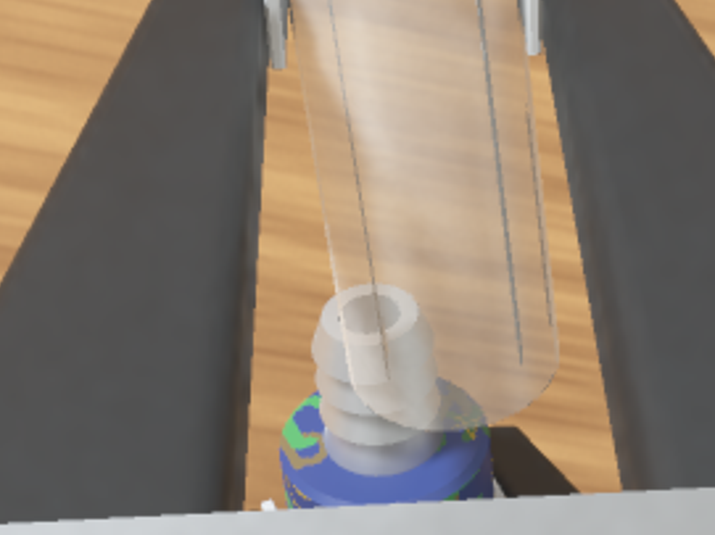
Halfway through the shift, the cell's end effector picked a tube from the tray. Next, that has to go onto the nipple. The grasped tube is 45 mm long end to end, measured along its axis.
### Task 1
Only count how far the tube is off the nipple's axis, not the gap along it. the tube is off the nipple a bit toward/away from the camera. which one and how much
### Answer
toward, 9 mm

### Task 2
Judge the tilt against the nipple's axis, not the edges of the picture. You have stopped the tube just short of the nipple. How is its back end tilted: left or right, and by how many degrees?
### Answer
Left, 2°

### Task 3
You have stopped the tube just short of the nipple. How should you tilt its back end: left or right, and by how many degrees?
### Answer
Right, 2°

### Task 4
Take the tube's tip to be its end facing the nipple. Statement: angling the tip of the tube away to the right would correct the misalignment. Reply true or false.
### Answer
false

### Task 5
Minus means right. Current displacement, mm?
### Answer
-6 mm

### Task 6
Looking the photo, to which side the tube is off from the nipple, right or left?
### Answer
Right
